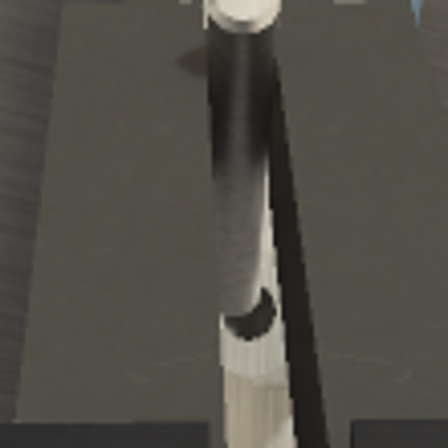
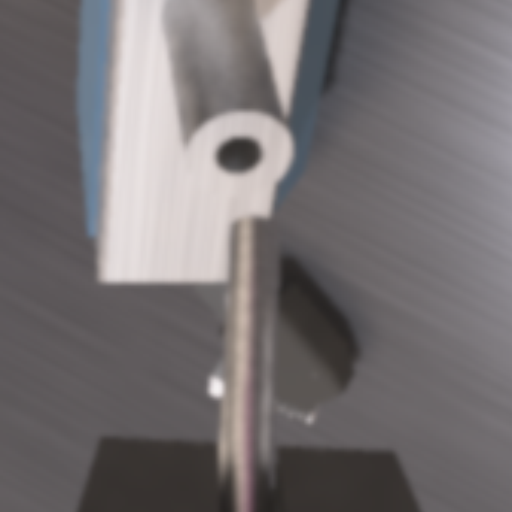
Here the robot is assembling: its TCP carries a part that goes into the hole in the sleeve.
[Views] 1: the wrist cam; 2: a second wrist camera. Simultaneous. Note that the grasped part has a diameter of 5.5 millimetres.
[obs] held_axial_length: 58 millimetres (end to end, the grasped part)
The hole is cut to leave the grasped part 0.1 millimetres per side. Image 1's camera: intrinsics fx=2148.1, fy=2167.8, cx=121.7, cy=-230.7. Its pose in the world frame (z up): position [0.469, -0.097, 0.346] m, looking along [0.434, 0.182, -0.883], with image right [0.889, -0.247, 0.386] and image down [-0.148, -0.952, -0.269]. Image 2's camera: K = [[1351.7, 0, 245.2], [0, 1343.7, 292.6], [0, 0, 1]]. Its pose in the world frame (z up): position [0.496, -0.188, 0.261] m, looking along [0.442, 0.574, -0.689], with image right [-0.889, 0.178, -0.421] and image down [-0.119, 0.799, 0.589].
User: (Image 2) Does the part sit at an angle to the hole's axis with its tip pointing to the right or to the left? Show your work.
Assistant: Tip at (254, 223)
30 mm back along its center line: (245, 480)
If it were straight, that would be at (299, 434)
The difference has a component of 63.8 px to the left
At about 10.42 px/mm, that's 63.8 / 10.42 = 6.1 mm
Its tail end leans asin(6.1 / 30) = 12° that way, so its tip points to the right
Answer: Right
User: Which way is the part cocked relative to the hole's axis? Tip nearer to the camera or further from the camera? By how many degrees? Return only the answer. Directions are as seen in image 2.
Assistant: Nearer, 14 degrees
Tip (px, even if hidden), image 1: (231, 292)
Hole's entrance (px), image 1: (248, 311)
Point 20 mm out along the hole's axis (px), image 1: (221, 292)
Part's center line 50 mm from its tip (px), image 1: (241, 45)
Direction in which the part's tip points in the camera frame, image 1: [0.03, 0.58, 0.82]
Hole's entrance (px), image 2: (239, 155)
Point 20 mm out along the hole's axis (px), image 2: (264, 274)
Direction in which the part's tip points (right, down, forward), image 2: [0.03, -0.87, 0.49]
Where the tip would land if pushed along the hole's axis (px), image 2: (241, 160)
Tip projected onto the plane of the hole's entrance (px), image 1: (245, 302)
